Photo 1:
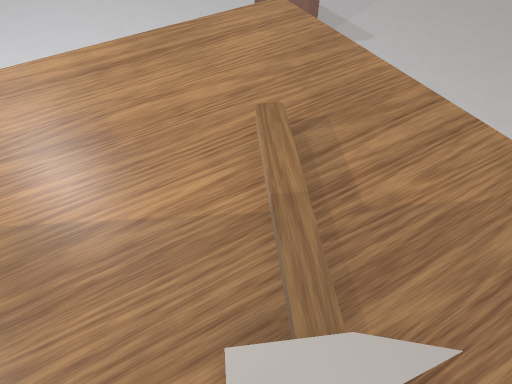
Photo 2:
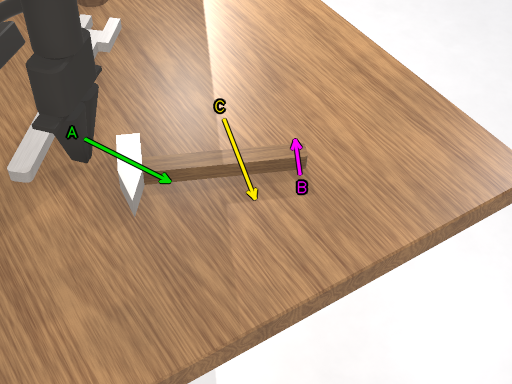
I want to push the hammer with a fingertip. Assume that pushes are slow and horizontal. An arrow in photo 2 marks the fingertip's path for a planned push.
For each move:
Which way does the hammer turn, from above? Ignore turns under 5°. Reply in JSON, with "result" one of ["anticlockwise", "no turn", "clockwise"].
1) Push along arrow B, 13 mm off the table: {"result": "anticlockwise"}
